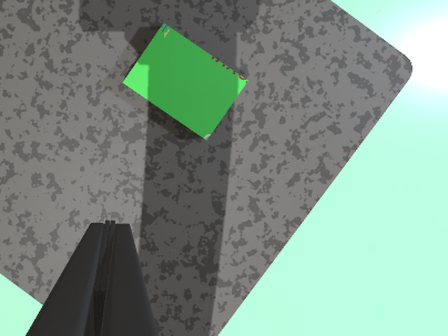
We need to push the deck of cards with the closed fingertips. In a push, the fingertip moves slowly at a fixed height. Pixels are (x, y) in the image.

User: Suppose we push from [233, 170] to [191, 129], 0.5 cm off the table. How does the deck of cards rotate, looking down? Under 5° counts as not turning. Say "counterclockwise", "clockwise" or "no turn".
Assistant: clockwise
